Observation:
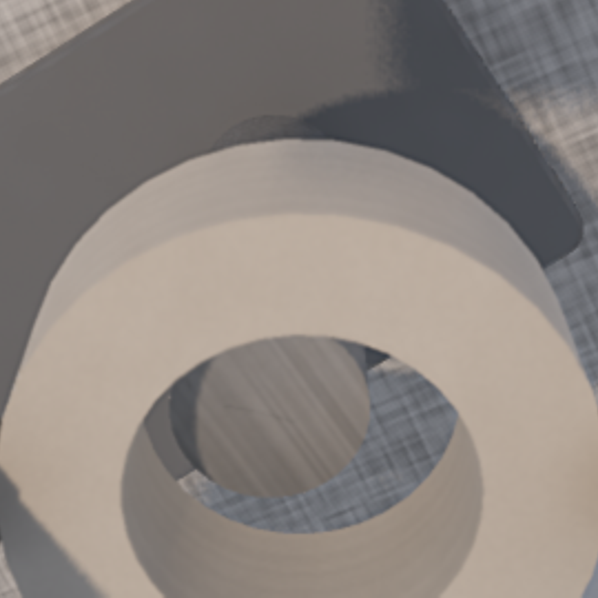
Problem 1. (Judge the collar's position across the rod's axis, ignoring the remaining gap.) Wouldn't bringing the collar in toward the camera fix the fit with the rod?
No
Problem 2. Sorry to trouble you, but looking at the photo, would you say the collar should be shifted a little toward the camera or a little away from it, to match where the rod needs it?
away
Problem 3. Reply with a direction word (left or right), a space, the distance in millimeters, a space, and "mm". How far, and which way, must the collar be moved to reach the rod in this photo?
left 3 mm
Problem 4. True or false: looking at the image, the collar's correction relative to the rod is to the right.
False
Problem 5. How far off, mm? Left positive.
-3 mm
